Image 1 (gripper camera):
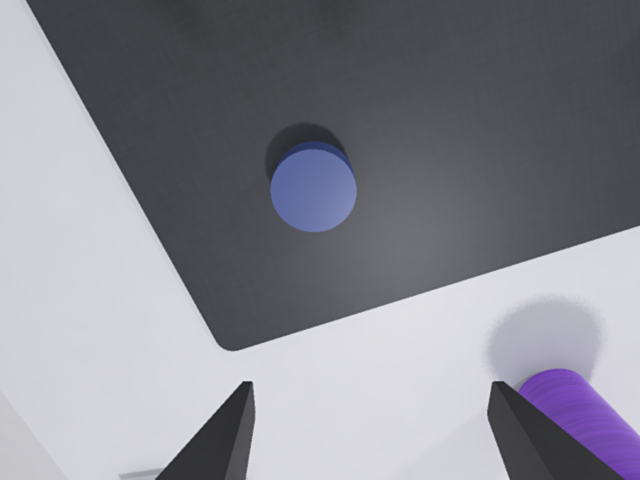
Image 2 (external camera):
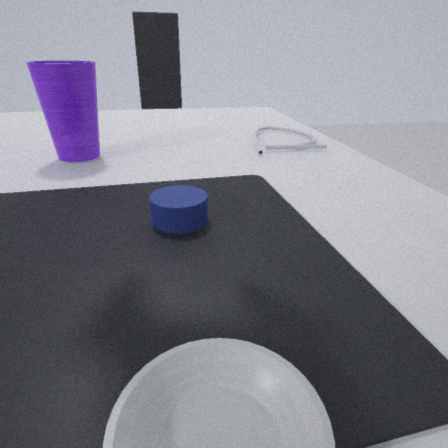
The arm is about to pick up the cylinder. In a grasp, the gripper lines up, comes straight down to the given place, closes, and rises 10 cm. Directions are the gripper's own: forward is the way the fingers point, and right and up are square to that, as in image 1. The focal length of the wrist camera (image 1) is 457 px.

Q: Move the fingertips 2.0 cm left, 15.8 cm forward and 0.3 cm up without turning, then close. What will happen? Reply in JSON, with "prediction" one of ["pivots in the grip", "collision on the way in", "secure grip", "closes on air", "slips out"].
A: {"prediction": "secure grip"}
